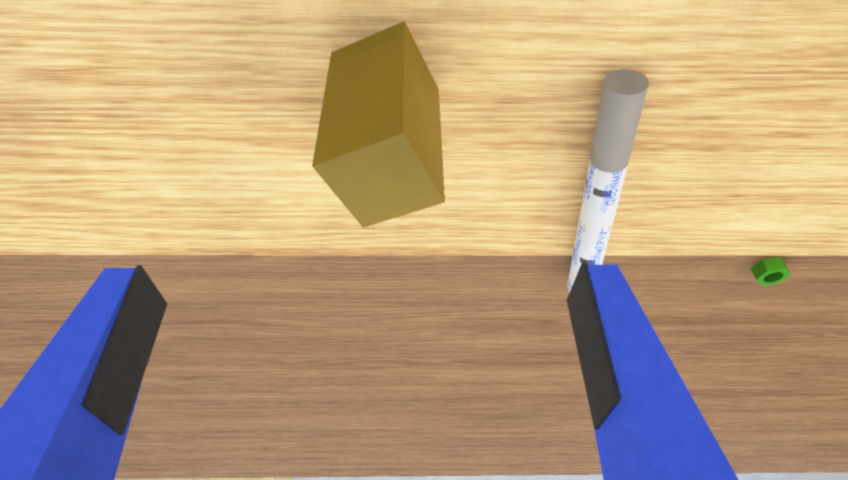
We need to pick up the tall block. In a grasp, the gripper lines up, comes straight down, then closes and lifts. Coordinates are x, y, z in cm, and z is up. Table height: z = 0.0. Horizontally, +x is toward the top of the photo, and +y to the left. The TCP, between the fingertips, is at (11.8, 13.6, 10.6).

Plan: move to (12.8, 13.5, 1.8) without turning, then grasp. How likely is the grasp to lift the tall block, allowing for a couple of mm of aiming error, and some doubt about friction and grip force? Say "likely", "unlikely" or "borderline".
borderline
